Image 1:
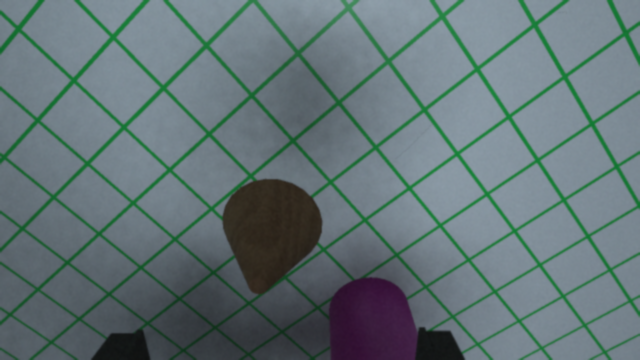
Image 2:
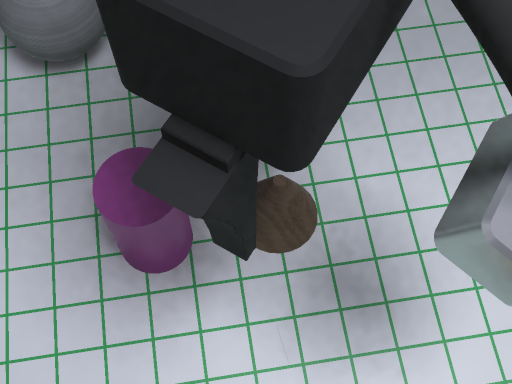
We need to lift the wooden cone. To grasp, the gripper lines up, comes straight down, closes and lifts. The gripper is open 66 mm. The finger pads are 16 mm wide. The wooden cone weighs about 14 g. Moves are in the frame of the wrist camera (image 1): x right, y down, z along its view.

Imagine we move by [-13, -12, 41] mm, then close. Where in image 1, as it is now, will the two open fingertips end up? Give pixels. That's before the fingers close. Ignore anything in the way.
[163, 267] and [349, 266]

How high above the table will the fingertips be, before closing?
31 mm

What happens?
It's held firmly, and lifts cleanly.
